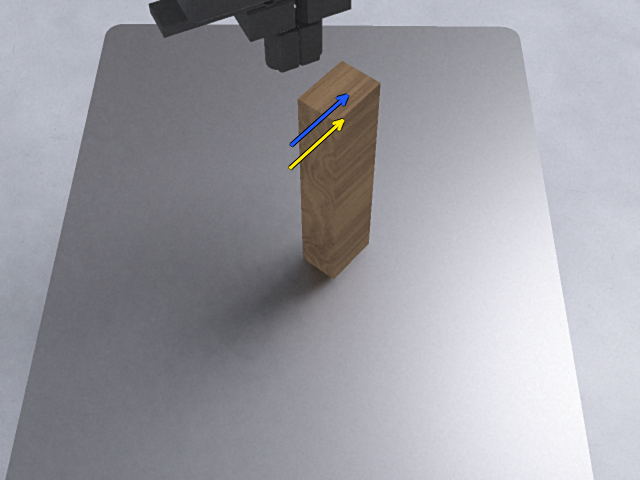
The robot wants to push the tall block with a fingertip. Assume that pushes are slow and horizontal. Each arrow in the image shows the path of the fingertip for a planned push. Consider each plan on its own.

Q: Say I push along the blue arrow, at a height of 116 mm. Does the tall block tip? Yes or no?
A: Yes

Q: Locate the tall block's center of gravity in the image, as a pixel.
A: [337, 179]

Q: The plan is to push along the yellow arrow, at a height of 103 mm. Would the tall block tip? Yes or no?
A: Yes
